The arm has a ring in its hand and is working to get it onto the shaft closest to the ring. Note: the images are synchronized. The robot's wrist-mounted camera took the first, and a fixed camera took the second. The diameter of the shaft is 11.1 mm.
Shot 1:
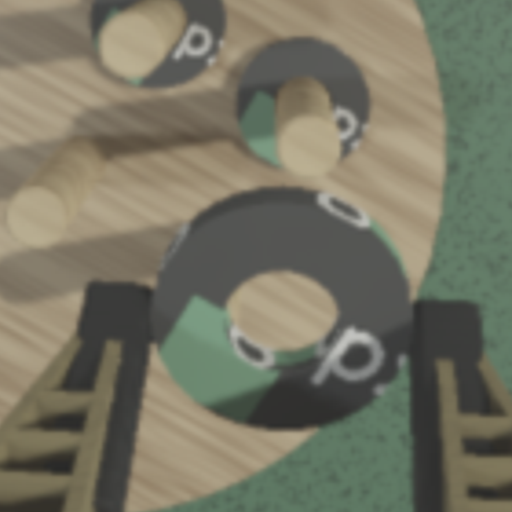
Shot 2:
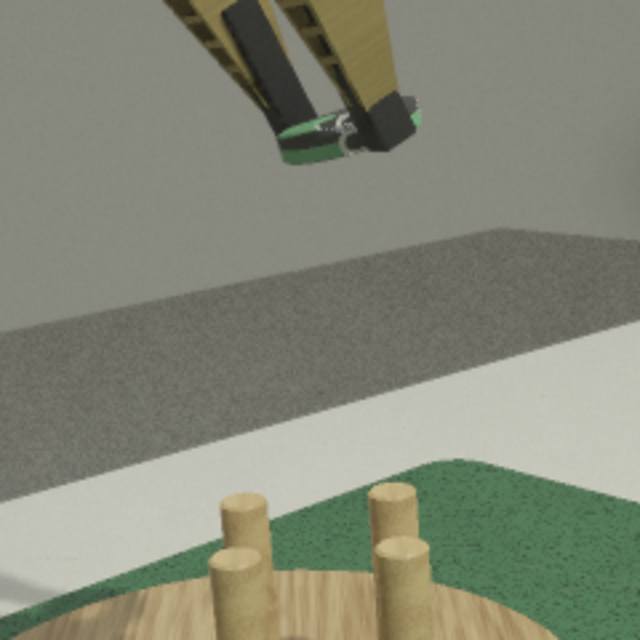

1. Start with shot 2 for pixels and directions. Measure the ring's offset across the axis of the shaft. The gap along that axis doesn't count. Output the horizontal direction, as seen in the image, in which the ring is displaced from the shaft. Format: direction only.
left
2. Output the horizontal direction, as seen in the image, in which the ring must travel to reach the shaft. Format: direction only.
right
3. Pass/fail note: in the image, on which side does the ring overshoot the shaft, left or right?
Left
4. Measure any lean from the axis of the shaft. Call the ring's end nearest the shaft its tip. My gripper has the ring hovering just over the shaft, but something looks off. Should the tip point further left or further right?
Further left.
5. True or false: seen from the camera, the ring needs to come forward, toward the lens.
True
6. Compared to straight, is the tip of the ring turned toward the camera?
No
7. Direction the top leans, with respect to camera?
Toward the camera.
